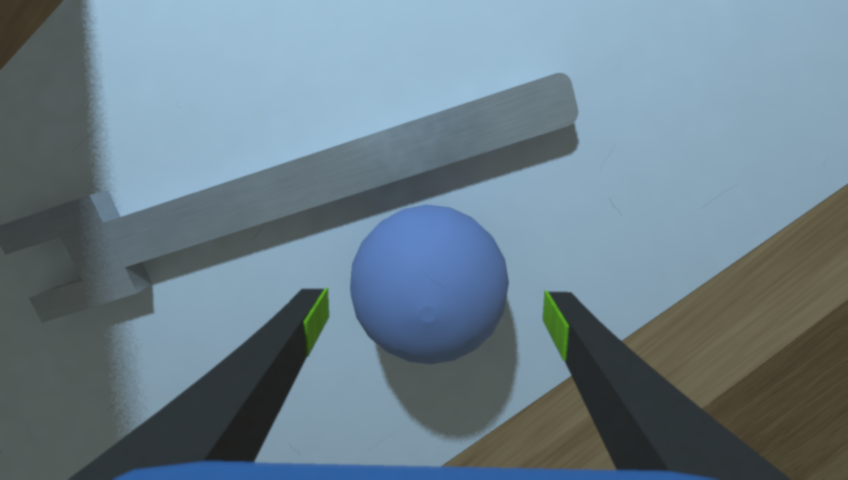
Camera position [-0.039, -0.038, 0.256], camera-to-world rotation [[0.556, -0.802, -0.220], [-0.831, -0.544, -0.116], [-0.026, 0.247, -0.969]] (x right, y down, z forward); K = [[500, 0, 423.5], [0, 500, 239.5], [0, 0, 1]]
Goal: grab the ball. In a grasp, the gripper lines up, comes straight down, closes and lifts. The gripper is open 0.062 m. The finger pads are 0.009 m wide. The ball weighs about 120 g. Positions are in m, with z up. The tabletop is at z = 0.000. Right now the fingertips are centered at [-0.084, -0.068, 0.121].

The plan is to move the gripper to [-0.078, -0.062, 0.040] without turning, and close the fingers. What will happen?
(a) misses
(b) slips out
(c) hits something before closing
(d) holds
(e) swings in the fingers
b

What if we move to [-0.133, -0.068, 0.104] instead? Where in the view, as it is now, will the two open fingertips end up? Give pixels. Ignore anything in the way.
[264, 394] and [444, 398]

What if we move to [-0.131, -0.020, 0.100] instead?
[152, 312] and [332, 315]
